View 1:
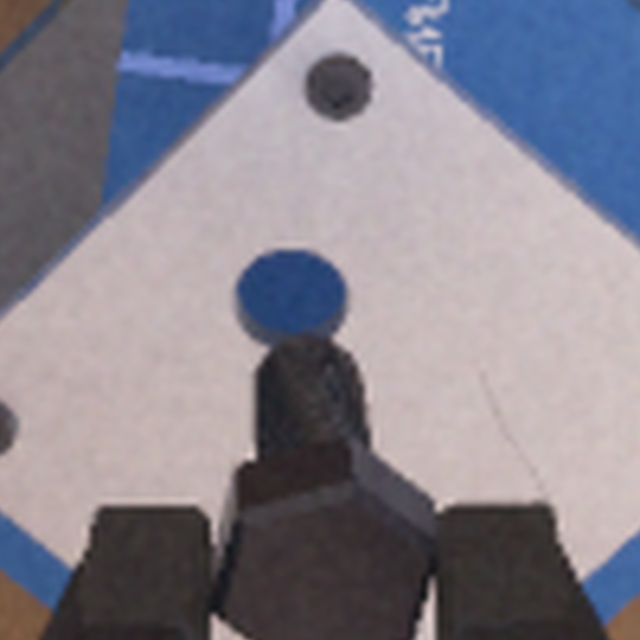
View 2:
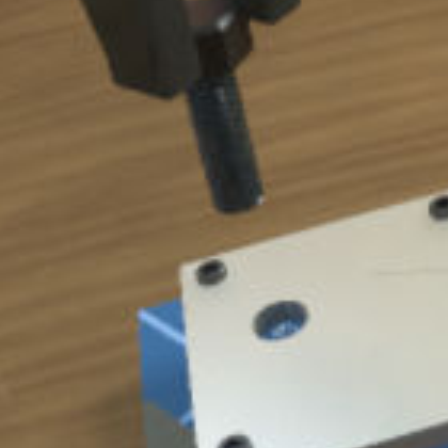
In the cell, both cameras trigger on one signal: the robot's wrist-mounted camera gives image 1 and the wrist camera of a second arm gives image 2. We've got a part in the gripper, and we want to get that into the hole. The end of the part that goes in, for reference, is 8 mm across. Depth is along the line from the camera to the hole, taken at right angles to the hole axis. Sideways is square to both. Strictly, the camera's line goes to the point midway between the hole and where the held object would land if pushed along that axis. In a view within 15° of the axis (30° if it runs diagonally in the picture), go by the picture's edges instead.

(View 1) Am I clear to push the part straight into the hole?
No. Swing the part's back end 2.5° to the left, pivoting on its tip. Move the part 1.4 mm to the left and 2.4 mm away from the viewer. Then push it straight in.
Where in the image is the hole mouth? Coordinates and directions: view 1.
(290, 300)
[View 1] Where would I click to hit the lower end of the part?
(307, 382)
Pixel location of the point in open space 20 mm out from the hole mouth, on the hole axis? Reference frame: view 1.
(286, 403)
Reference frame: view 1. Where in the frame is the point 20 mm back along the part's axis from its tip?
(318, 509)
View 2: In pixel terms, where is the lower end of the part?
(239, 200)
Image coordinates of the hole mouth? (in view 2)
(280, 320)
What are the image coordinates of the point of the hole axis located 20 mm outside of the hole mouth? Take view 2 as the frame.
(246, 217)
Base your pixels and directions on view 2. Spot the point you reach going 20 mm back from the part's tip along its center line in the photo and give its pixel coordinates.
(208, 80)
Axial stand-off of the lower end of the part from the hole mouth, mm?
21.4 mm
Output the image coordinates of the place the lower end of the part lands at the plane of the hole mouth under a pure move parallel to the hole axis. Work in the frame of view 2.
(274, 310)
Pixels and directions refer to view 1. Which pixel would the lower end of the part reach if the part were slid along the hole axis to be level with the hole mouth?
(309, 274)
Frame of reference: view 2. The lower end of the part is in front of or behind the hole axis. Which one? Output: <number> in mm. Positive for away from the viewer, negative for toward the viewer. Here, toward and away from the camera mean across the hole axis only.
2.8
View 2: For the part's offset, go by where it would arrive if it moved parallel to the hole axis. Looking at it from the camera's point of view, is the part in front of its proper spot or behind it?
behind
